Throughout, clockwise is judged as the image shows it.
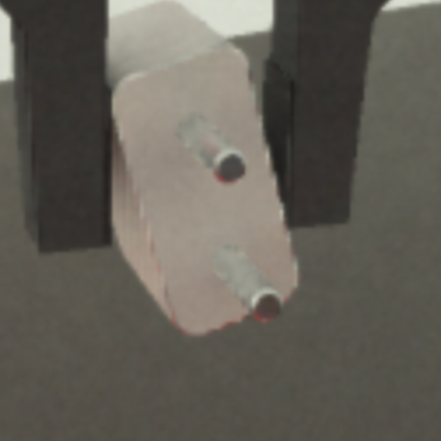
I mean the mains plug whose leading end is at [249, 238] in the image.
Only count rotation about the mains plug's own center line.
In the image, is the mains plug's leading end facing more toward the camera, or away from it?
Toward

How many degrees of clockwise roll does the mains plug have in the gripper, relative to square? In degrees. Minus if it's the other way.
-16

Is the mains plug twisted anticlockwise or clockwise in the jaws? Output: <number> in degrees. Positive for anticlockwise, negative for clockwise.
16
